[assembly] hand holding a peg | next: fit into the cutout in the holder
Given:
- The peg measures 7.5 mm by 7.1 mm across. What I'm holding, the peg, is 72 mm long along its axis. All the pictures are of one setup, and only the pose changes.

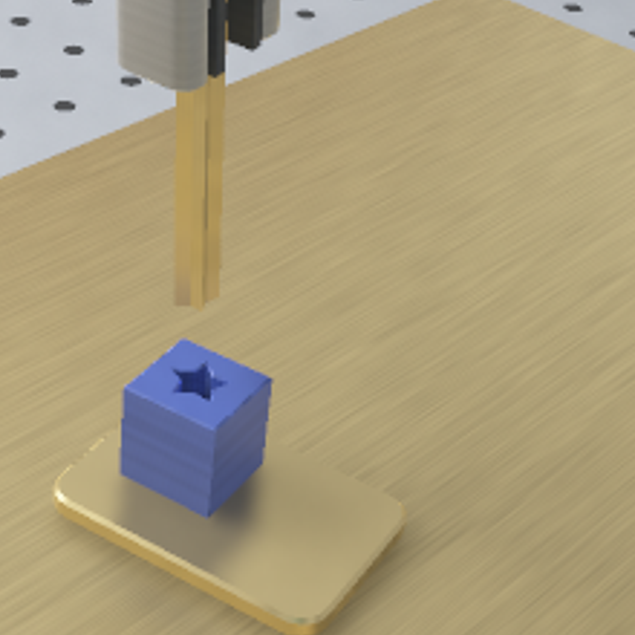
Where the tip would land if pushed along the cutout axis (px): (190, 349)
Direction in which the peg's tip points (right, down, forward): [0.00, 0.79, 0.61]

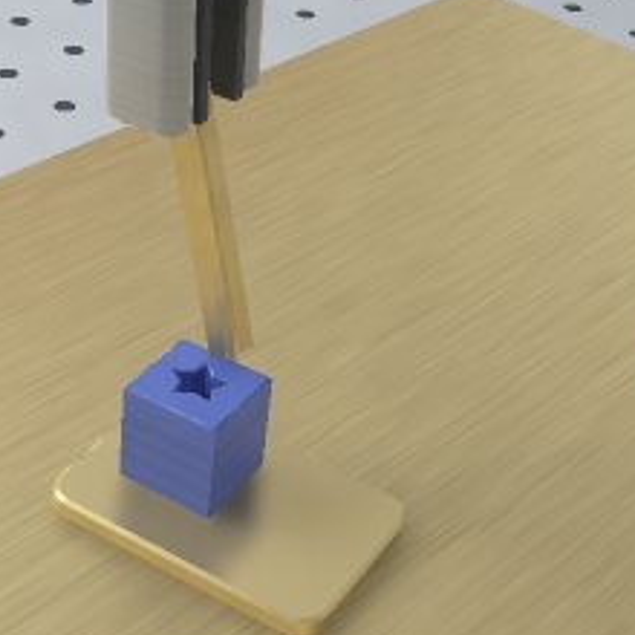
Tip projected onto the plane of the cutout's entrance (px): (229, 352)
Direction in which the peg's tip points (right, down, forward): [0.16, 0.85, 0.51]

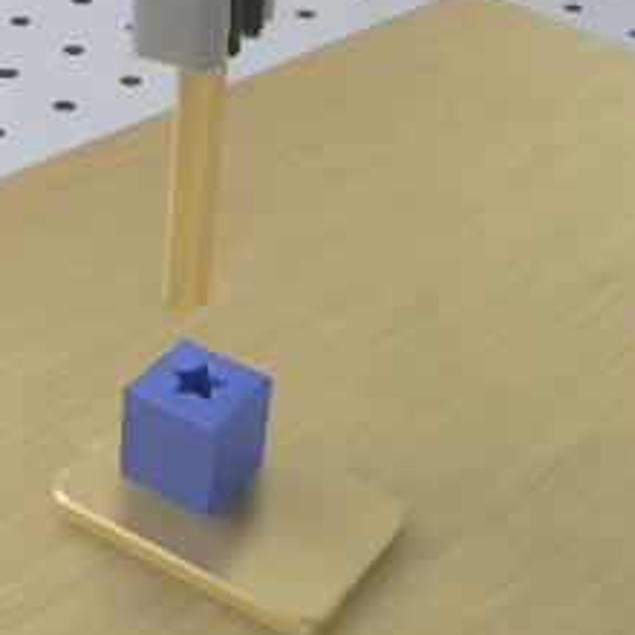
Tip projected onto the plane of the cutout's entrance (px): (180, 360)
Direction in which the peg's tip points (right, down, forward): [-0.05, 0.85, 0.53]

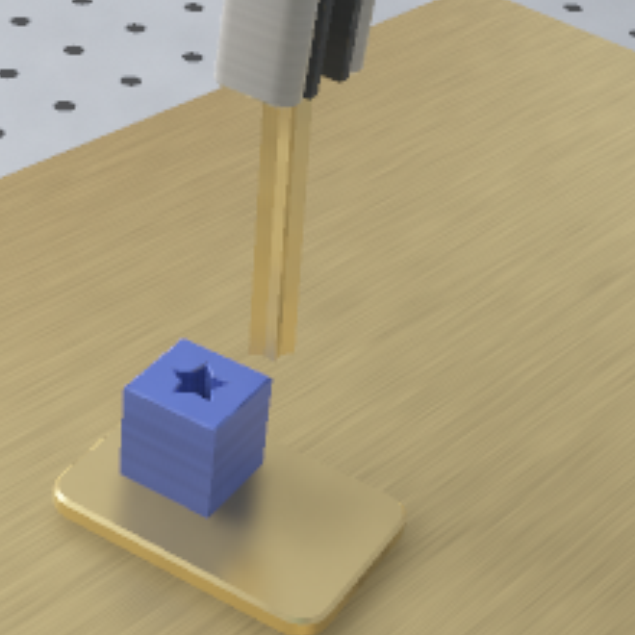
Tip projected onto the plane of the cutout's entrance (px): (267, 371)
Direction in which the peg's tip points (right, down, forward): [-0.03, 0.90, 0.43]

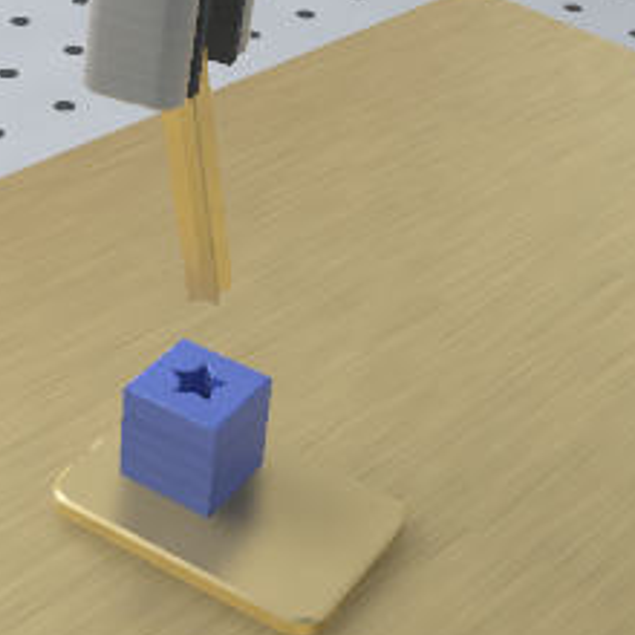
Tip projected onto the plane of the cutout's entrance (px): (201, 365)
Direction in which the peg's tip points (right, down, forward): [0.10, 0.71, 0.70]

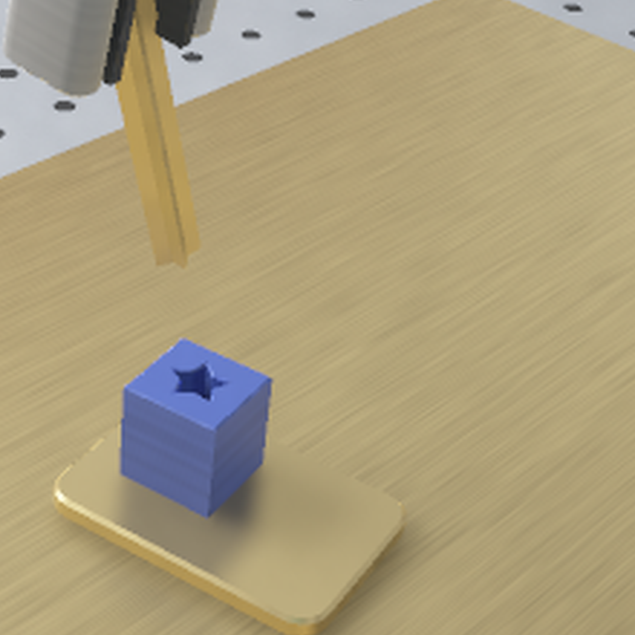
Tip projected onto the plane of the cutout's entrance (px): (167, 373)
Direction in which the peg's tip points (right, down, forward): [0.13, 0.63, 0.77]

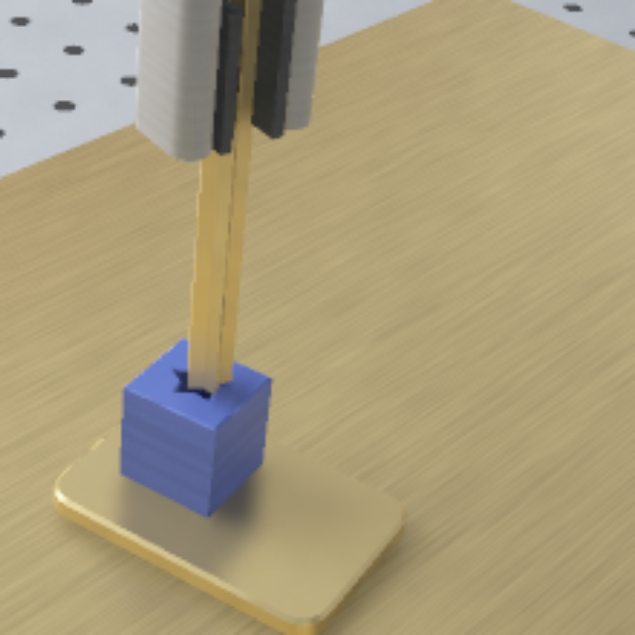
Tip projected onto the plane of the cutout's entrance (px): (206, 385)
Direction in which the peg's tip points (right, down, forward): [-0.05, 0.84, 0.55]

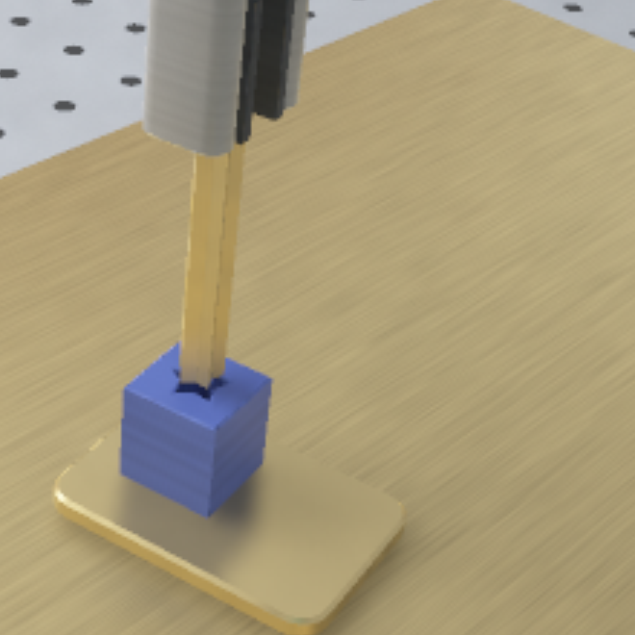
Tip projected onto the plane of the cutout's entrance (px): (198, 381)
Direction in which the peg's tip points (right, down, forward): [-0.06, 0.85, 0.53]
